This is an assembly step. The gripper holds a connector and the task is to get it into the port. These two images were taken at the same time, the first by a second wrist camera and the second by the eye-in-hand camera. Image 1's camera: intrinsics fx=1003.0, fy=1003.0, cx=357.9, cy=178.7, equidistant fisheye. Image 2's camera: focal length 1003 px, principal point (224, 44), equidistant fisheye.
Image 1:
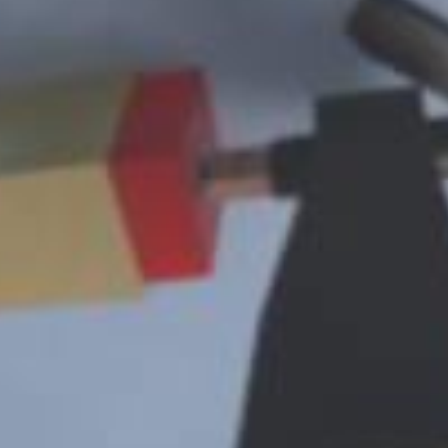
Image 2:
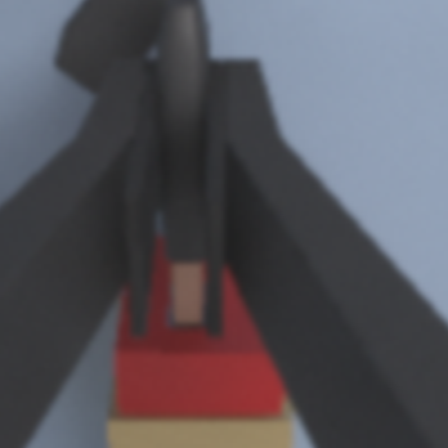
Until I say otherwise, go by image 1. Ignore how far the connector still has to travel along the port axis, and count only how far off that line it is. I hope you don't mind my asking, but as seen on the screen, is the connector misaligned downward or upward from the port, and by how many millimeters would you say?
Downward, 1.4 mm
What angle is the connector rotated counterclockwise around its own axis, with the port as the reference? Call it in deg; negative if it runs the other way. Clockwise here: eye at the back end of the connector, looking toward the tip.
0
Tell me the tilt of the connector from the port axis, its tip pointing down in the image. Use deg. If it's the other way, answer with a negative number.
0
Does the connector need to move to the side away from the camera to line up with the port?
Yes
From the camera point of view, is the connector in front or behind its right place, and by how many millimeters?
In front, 1.9 mm
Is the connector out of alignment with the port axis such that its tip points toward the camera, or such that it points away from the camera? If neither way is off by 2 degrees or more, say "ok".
ok
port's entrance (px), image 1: (201, 170)
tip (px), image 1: (210, 177)
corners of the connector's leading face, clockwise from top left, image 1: (211, 150), (216, 170), (210, 204), (204, 184)
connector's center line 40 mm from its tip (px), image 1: (422, 149)
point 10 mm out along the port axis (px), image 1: (253, 164)
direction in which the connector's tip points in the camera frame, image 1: [-0.99, 0.13, 0.05]
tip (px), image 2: (189, 303)
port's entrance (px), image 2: (188, 304)
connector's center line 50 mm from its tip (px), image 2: (183, 14)
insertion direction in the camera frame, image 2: [0.00, 0.94, 0.35]
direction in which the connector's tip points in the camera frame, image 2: [0.00, 0.94, 0.35]
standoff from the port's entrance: 1.9 mm
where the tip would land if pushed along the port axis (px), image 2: (189, 312)
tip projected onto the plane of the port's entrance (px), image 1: (200, 178)
